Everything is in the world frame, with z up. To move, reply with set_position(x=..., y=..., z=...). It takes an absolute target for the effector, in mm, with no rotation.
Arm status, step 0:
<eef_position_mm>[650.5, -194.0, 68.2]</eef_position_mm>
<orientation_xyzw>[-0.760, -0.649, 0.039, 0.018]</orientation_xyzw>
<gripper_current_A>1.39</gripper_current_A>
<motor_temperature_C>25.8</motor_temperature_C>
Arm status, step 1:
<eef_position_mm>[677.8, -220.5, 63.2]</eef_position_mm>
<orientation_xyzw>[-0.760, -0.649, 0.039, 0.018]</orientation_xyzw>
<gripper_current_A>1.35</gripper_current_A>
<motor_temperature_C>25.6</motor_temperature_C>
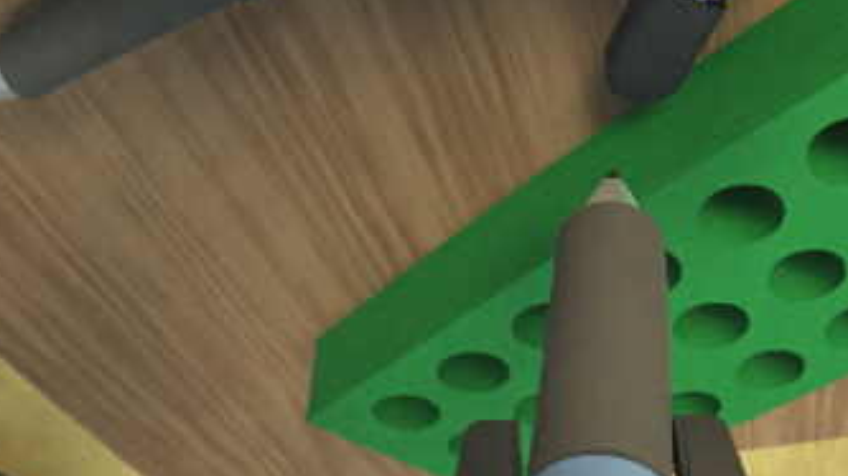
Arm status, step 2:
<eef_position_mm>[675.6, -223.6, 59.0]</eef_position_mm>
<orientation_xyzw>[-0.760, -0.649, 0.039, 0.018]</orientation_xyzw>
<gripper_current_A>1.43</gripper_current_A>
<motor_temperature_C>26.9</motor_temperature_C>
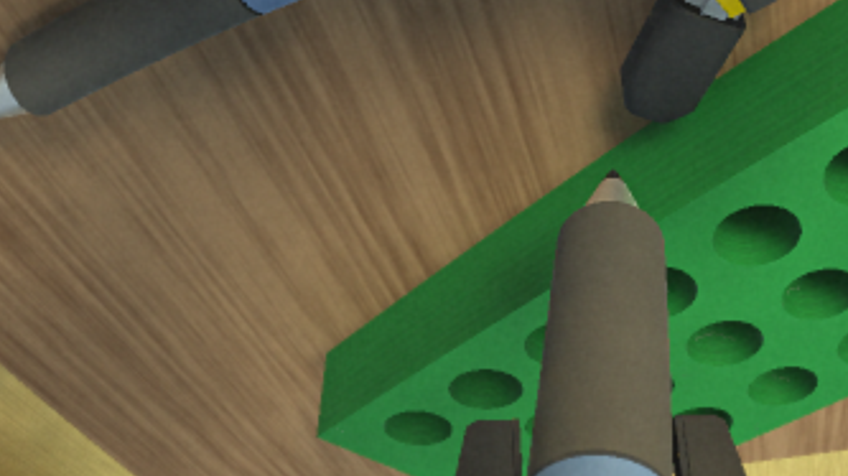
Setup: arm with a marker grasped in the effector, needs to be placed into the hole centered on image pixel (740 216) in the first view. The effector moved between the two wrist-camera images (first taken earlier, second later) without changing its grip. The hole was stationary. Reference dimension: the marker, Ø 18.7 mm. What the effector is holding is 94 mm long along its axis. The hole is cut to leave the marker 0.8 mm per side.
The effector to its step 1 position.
set_position(x=677.8, y=-220.5, z=63.2)
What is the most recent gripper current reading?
1.43 A
